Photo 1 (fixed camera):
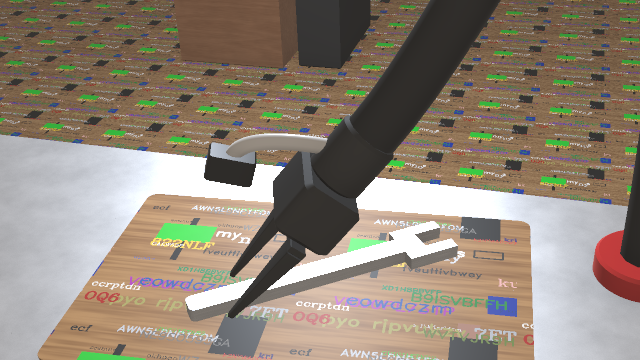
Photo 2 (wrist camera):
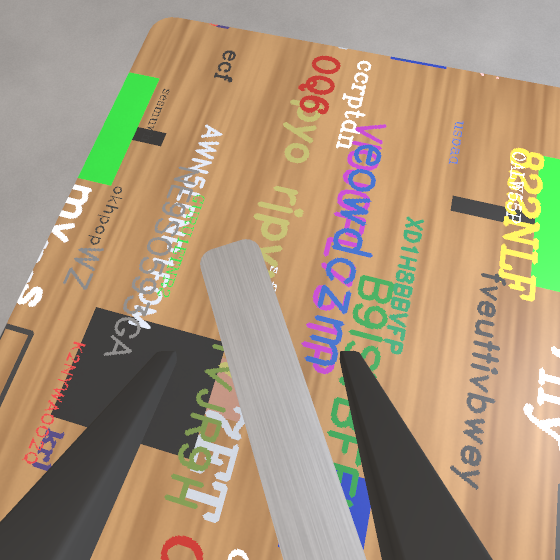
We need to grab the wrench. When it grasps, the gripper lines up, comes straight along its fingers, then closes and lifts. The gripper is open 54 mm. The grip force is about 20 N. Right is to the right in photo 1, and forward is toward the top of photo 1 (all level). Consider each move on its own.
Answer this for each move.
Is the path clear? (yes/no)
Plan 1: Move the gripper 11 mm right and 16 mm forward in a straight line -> yes
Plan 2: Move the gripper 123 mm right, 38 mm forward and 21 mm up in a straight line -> yes
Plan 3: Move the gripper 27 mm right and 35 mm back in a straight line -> no
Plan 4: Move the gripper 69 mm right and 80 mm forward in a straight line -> no
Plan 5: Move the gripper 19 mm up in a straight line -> yes
